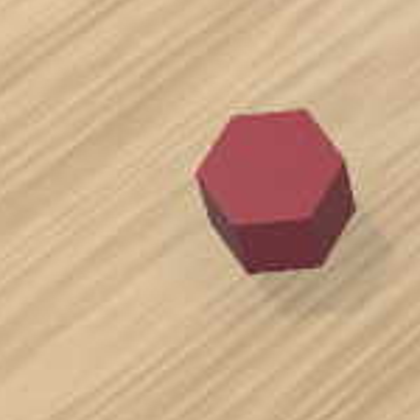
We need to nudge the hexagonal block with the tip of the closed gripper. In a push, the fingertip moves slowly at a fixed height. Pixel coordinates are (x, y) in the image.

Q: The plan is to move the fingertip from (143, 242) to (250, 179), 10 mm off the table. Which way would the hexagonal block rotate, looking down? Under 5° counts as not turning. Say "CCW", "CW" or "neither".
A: CW
